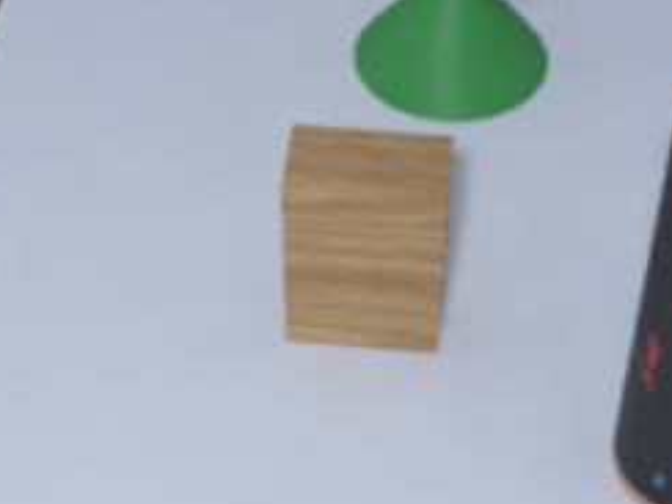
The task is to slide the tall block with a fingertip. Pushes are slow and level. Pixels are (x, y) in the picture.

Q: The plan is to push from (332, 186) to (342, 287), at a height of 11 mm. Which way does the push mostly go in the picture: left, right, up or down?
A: down

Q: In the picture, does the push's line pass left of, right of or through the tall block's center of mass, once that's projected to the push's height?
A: Left of it

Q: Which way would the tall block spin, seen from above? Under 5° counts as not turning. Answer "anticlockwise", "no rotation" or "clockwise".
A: anticlockwise
